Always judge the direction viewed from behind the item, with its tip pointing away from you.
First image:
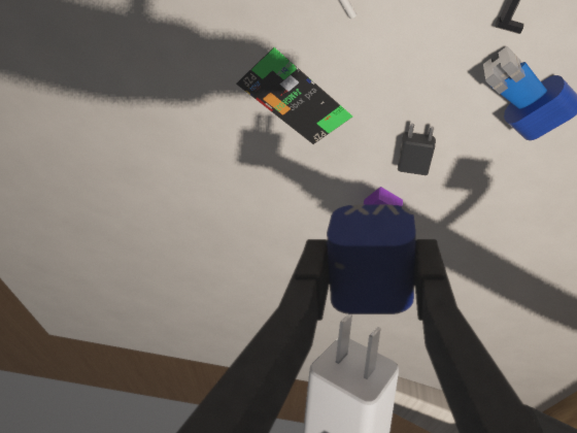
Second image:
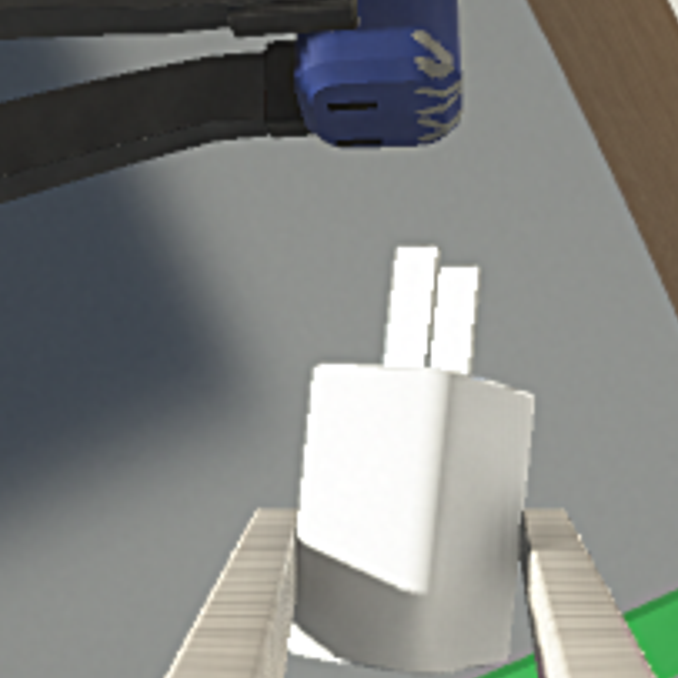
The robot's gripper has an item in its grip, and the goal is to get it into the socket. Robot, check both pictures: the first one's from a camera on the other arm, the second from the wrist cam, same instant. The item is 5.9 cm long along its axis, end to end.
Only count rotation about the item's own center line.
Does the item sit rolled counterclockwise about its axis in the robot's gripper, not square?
yes
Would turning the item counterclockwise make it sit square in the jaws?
no
